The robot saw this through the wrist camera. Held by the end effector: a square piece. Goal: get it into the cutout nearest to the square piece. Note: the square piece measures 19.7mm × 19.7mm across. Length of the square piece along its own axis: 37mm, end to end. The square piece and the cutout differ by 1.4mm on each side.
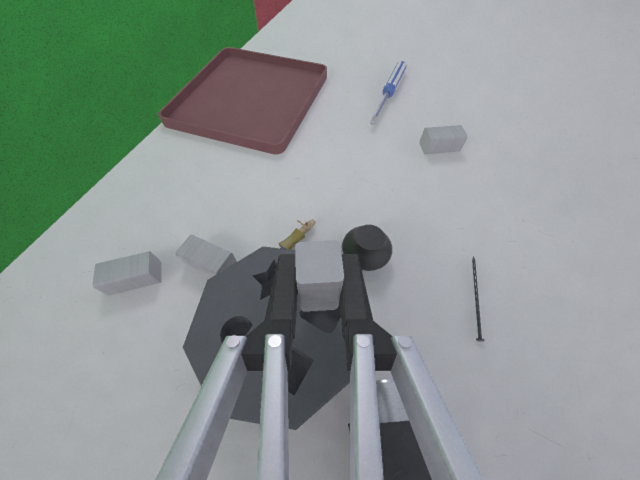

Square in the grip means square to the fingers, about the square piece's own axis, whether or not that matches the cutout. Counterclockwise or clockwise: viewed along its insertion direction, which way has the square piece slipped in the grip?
It has slipped counterclockwise in the grip.
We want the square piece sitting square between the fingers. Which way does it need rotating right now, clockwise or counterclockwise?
It needs rotating clockwise, by 4°.
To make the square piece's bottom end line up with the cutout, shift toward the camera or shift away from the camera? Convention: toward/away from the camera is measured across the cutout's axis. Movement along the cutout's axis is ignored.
Toward
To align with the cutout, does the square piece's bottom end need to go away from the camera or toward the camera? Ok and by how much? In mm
Toward, 2.0 mm
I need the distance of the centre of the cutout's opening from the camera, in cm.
17.4 cm
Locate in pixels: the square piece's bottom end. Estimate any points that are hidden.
(318, 292)
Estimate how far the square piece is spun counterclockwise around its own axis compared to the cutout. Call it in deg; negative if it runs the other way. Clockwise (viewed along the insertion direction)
34
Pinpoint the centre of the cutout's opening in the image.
(323, 308)
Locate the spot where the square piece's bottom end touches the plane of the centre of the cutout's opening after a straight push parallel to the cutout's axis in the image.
(318, 305)
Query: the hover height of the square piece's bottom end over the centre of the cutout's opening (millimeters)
21.3 mm
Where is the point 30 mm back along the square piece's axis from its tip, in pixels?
(318, 268)
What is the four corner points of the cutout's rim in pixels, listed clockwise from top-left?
(316, 284), (348, 302), (330, 335), (297, 315)
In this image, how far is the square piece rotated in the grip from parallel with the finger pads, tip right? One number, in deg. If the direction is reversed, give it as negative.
0
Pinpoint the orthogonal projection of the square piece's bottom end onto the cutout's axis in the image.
(324, 296)
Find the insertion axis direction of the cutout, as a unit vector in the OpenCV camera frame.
[0.00, 0.52, 0.86]
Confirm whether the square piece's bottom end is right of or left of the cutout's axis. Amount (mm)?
Left, 3.1 mm
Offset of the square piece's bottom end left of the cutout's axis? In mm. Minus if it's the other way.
3.1
